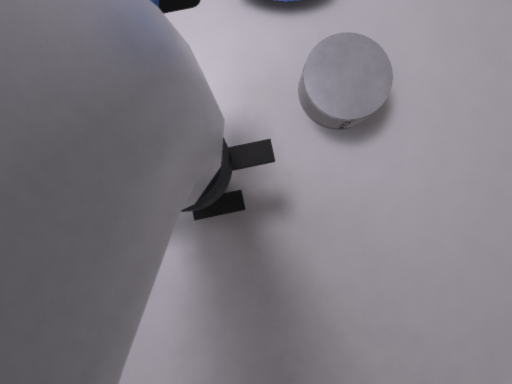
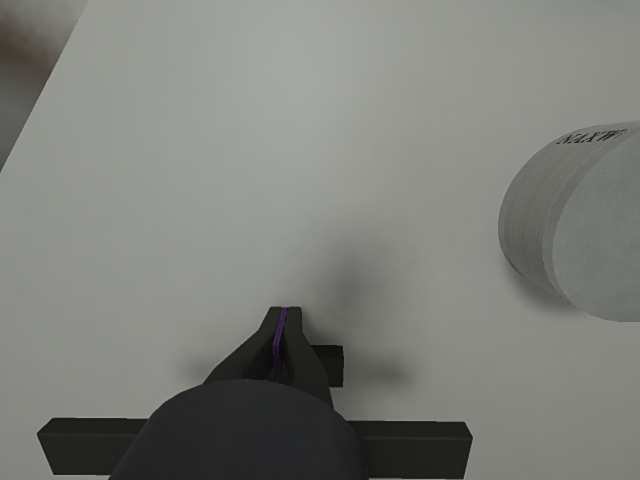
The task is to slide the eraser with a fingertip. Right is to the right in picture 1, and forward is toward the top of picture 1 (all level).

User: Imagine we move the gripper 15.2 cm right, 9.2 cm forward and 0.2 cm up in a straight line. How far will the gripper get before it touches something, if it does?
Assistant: About 10.9 cm
